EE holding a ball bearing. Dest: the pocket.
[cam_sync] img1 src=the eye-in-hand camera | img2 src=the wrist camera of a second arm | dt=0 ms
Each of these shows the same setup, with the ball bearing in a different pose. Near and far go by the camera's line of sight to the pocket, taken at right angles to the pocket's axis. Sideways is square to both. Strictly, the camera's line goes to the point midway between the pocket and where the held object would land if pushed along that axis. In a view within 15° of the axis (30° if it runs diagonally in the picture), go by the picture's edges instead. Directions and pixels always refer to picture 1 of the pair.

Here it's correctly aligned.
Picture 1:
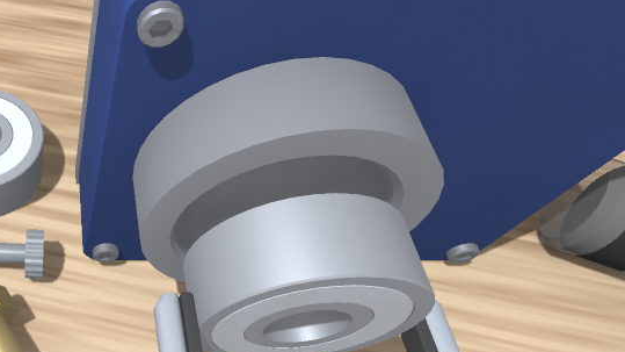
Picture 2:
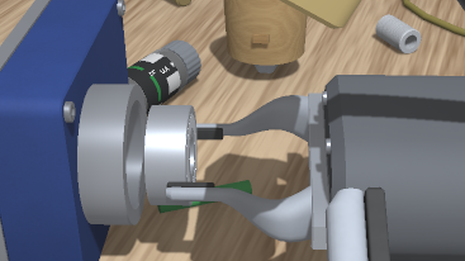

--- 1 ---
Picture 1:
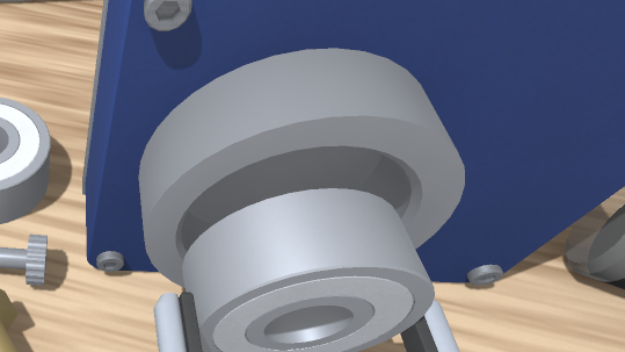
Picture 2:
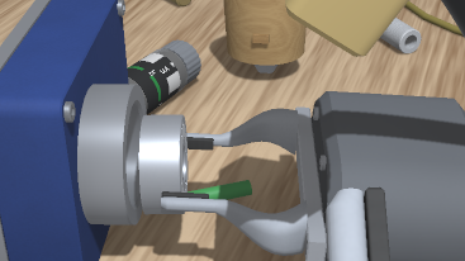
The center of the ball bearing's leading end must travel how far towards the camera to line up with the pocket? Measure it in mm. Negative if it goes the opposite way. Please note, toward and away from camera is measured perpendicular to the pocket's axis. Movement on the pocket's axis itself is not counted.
4

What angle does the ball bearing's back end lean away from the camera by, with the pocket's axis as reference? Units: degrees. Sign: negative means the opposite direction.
2

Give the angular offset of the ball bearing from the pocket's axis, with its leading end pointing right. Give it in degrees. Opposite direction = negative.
-3

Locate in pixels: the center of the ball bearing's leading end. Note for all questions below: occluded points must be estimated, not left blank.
[284, 255]

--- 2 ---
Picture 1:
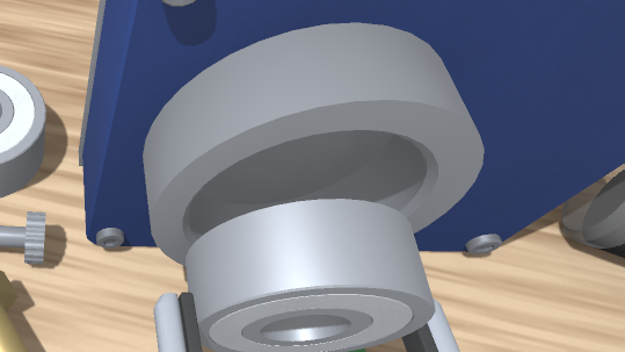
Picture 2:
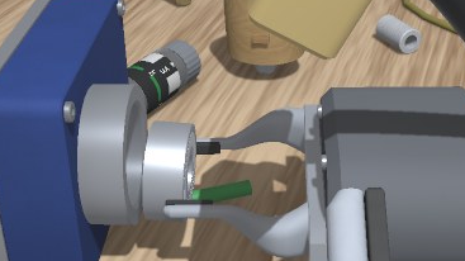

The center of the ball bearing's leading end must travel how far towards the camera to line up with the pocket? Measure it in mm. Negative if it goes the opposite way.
5

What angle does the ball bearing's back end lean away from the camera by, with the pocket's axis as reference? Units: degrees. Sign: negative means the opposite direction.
2

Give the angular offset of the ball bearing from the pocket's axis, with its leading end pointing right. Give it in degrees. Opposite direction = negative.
3

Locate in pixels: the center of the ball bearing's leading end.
[290, 253]

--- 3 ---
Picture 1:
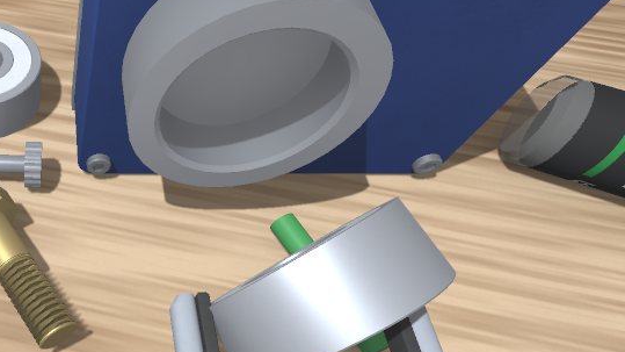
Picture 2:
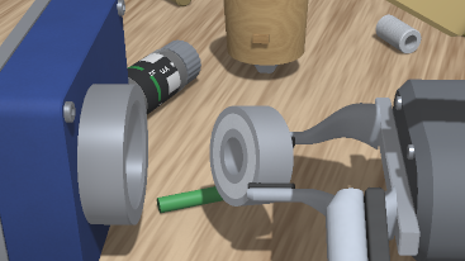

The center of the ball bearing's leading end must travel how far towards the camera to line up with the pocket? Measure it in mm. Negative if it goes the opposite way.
0

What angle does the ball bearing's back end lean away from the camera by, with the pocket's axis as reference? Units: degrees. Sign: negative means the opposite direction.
29

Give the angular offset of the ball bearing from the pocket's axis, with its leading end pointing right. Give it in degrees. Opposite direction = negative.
-18

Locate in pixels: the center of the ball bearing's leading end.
[291, 257]

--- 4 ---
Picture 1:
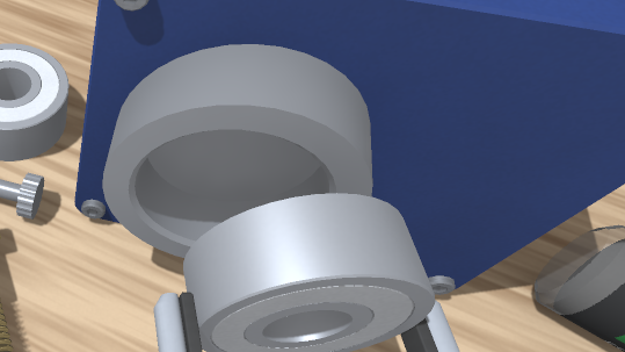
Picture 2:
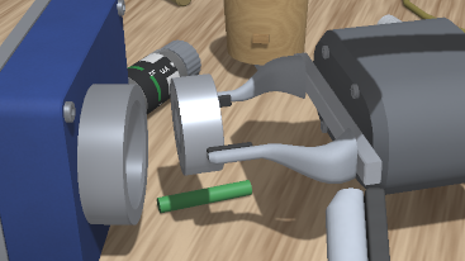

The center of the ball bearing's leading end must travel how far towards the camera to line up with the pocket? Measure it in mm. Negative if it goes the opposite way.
-3

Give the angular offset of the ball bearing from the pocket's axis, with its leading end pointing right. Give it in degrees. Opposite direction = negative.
-15

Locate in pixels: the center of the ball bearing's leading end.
[286, 254]

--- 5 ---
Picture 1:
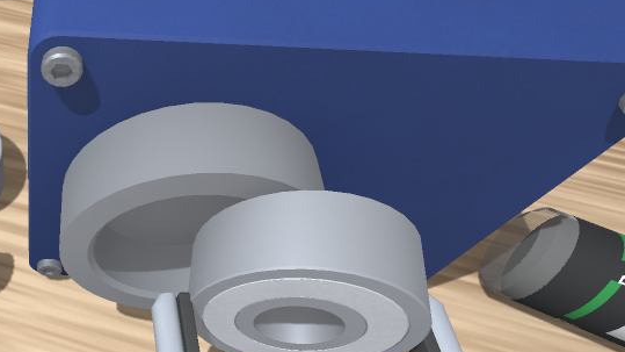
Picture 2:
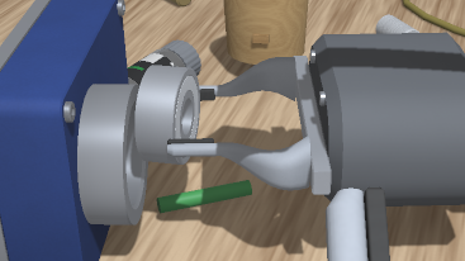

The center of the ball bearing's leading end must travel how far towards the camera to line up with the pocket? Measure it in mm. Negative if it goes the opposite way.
-1

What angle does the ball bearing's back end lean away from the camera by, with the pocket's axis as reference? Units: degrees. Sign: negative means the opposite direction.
-4

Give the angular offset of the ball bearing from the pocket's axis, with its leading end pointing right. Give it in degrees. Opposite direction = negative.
9

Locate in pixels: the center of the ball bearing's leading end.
[297, 255]
